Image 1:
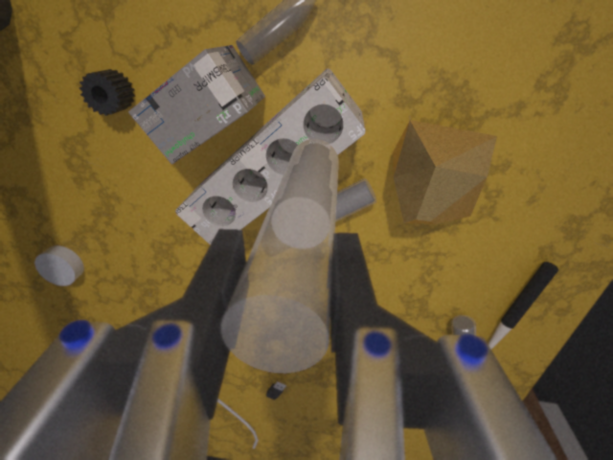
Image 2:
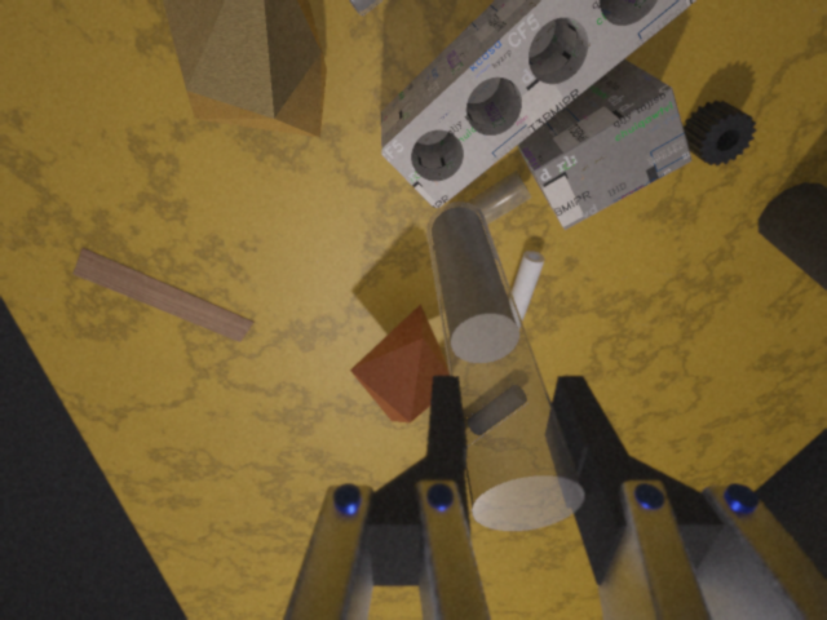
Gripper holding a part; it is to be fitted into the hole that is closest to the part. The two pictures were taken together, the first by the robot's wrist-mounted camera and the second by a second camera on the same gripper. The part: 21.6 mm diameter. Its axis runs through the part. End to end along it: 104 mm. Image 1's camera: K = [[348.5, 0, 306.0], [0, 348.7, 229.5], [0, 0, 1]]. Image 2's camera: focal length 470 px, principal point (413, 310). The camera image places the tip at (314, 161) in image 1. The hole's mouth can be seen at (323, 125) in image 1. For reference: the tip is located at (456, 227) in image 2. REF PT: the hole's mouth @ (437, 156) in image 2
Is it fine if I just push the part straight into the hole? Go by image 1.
Yes. It's lined up and straight, so slide it straight in.
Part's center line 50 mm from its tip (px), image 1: (303, 212)
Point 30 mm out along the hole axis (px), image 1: (320, 138)
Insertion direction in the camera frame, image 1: [0.10, -0.50, 0.86]
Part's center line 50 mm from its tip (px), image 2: (480, 319)
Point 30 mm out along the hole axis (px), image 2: (444, 185)
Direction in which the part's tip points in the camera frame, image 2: [-0.06, -0.65, 0.76]
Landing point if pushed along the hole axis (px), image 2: (437, 155)
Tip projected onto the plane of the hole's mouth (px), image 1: (323, 126)

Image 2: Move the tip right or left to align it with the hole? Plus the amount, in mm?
Left, 0.2 mm
